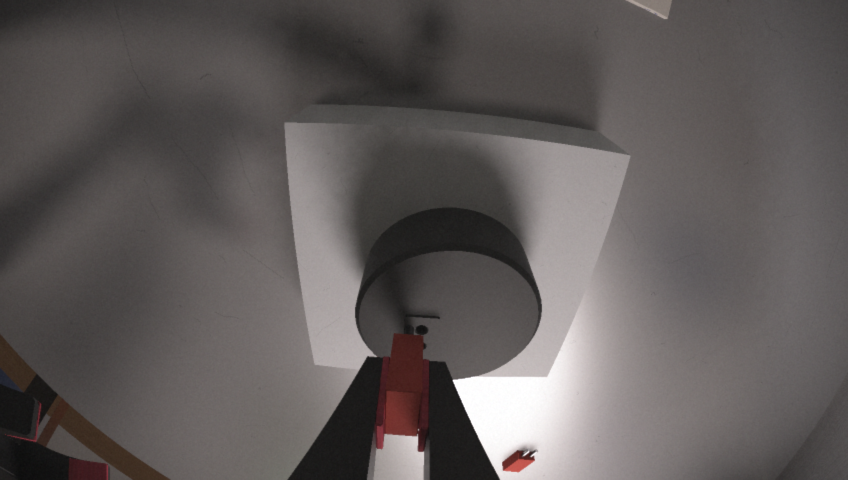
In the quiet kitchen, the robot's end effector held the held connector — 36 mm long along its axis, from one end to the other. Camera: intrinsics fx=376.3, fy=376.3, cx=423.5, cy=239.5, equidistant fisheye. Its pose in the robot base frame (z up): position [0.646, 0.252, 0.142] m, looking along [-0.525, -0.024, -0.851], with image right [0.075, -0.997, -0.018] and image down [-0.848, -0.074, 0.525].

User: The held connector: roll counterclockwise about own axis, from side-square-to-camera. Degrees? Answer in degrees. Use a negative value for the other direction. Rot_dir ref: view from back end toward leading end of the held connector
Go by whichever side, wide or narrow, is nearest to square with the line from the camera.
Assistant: 1
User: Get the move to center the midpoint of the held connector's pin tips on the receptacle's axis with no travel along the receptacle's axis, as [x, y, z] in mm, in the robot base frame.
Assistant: [-0.7, -4.1, 0.0]
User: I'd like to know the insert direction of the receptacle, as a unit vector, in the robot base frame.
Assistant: [0.00, 0.00, -1.00]
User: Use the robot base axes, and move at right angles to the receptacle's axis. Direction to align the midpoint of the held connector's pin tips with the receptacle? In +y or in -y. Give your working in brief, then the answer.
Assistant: Move right ≈ 4.0 mm, along [0.02, -1.00, 0.00]
Move away from the camera ≈ 0.8 mm, along [-1.00, -0.02, 0.00]
y: 4.0 × -1.0 + 0.8 × -0.02 = -4.0 mm
=> -y
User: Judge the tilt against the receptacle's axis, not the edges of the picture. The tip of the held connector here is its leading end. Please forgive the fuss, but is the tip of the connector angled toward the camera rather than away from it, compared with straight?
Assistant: No
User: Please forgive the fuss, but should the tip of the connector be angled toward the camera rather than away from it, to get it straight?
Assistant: Yes
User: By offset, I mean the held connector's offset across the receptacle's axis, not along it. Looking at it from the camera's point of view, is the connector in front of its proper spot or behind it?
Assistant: front
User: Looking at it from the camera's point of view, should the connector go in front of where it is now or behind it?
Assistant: behind
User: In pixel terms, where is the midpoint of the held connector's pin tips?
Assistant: (408, 338)
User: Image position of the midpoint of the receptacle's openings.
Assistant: (420, 338)
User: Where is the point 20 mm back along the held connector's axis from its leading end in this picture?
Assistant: (405, 376)
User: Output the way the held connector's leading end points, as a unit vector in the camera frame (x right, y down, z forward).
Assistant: [0.01, -0.32, 0.95]
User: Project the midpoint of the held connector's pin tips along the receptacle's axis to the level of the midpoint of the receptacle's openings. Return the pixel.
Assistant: (408, 335)
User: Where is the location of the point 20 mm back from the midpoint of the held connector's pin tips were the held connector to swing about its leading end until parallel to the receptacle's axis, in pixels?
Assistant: (405, 386)
